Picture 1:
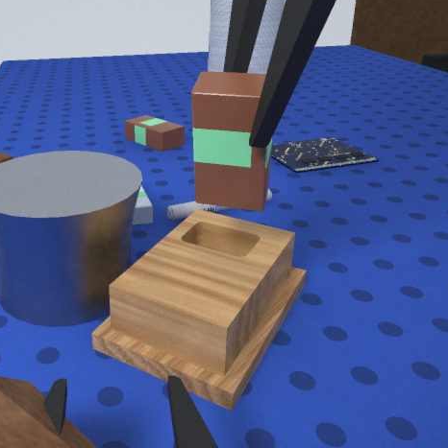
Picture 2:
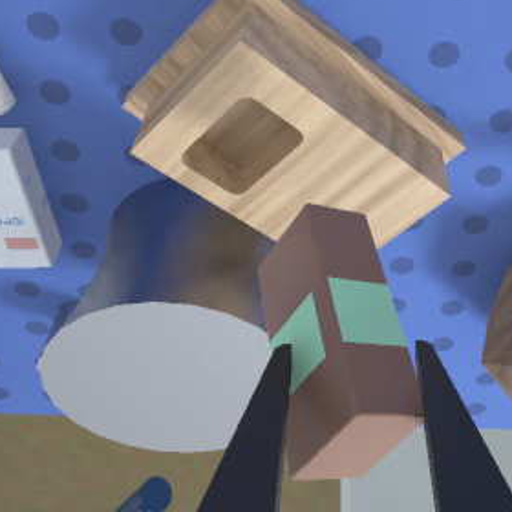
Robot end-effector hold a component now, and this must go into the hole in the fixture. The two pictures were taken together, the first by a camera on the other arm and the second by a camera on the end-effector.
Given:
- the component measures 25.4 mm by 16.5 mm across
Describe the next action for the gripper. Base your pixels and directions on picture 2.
Swing the component's back end 13.4° left and 5.3° closer to the camera, pivoting on its tip. Twist it 13.1° clockwise, as seen from its back end. Move the component 19.7 mm left. Then guide it straight in.
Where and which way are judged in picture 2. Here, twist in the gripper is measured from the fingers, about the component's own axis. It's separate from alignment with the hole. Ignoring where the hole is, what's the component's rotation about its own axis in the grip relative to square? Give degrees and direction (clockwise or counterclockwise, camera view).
32.1° clockwise
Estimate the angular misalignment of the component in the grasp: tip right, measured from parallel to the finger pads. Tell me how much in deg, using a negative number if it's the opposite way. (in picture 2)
-12.4
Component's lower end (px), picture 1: (232, 194)
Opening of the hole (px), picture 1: (220, 238)
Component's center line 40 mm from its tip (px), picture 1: (233, 101)
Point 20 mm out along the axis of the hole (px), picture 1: (222, 196)
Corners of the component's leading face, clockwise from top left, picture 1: (204, 177), (269, 185), (263, 212), (194, 203)
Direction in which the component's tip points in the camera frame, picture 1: [0.12, 0.81, 0.58]
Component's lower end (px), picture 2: (310, 241)
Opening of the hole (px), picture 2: (241, 148)
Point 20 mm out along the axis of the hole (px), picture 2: (232, 201)
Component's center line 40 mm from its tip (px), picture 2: (350, 411)
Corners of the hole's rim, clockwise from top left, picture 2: (175, 159), (245, 92), (308, 137), (238, 198)
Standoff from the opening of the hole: 30.3 mm
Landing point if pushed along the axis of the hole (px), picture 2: (314, 157)
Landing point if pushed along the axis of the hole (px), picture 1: (228, 262)
